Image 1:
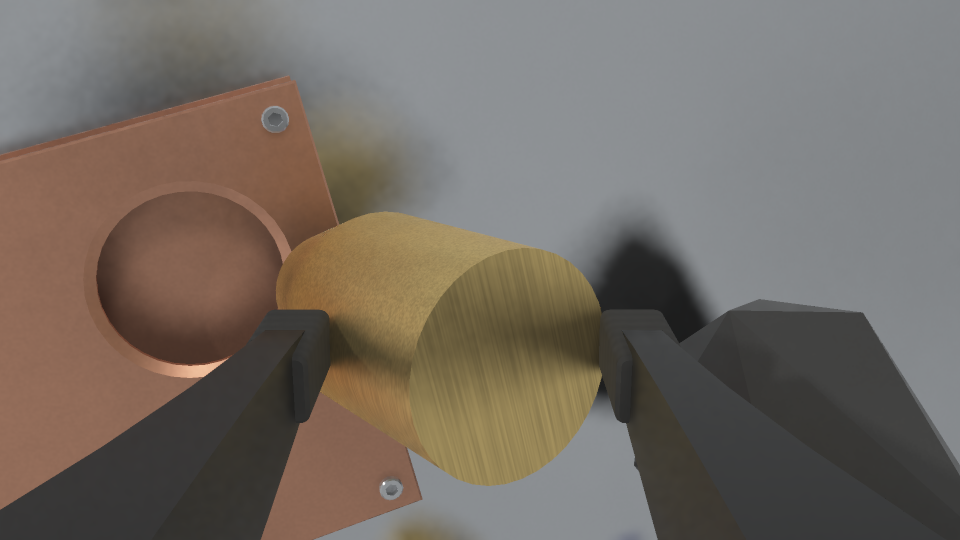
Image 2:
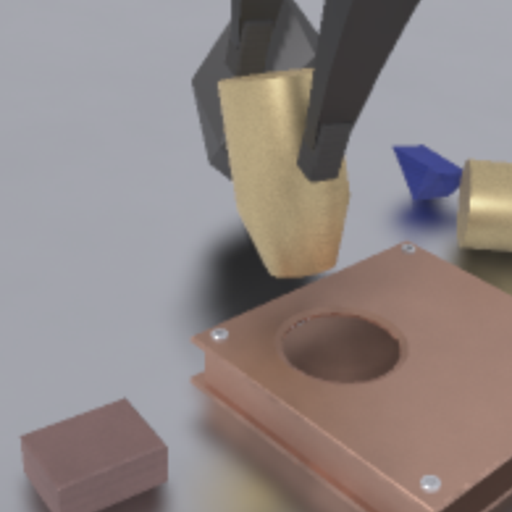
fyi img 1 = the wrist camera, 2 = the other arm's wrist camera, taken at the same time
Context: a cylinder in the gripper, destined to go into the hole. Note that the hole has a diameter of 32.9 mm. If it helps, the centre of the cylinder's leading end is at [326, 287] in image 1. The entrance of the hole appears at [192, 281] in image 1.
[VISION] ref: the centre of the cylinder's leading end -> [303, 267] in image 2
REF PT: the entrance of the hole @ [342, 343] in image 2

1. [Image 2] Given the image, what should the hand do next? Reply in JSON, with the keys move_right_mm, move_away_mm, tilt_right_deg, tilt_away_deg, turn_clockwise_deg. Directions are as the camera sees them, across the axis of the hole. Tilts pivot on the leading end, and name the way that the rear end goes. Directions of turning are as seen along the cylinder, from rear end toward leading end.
{"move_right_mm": 12.5, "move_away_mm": -19.2, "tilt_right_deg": 12, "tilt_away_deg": -16, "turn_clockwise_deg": 0}
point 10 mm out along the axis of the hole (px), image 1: [191, 296]
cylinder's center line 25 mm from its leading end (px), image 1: [398, 318]
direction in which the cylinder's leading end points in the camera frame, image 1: [-0.57, -0.18, 0.80]
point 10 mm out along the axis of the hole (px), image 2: [344, 312]
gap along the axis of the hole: 0.012 m
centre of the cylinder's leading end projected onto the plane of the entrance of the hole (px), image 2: [300, 301]
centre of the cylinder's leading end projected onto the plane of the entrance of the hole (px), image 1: [319, 271]
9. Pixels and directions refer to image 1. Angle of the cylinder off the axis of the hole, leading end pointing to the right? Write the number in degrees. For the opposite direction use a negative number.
-19.7
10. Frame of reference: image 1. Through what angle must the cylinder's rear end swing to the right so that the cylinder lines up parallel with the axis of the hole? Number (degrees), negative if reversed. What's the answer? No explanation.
-19.7
